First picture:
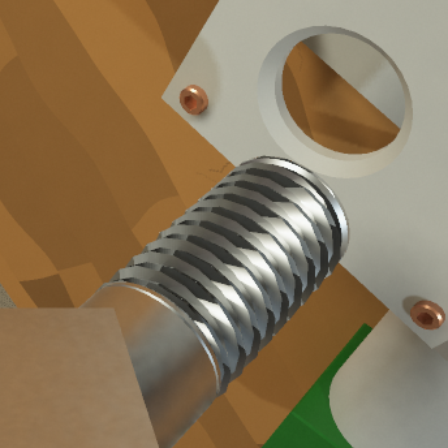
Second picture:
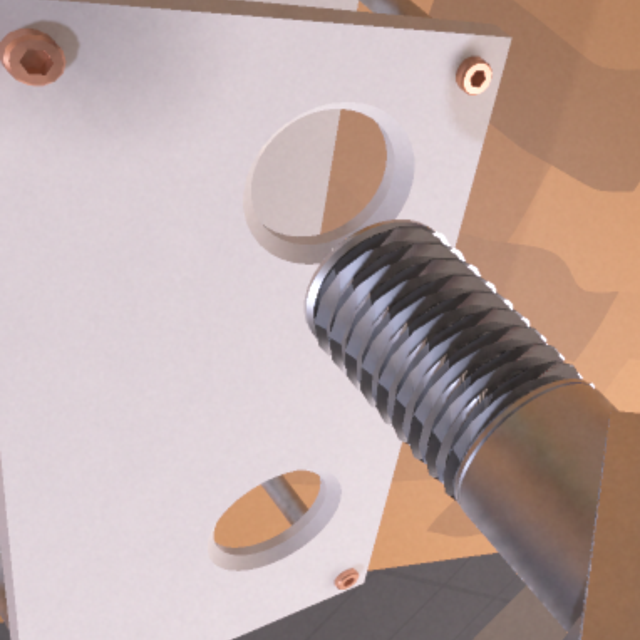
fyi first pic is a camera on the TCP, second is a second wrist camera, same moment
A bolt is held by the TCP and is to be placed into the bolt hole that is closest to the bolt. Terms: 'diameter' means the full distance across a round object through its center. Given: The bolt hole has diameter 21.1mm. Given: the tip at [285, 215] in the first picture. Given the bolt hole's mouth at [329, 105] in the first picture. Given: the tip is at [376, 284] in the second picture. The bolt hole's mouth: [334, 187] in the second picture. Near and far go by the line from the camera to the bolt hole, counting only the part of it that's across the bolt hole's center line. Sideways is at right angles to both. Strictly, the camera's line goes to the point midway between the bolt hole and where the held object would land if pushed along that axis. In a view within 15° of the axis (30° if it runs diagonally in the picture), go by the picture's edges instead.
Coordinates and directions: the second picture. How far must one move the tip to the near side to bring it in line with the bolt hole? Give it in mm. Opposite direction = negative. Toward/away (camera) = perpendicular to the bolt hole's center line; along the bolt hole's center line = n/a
-5
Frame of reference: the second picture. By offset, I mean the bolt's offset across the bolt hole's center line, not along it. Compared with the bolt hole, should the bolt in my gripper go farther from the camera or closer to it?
It should go farther from the camera.
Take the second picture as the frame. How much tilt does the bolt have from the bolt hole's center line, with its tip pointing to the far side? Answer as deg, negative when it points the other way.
0.0
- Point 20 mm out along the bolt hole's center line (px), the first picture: [258, 171]
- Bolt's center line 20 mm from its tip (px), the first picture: [203, 297]
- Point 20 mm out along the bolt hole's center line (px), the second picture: [416, 272]
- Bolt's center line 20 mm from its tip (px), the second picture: [473, 387]
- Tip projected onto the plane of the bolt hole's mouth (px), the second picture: [285, 187]
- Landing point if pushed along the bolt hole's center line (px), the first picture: [362, 139]
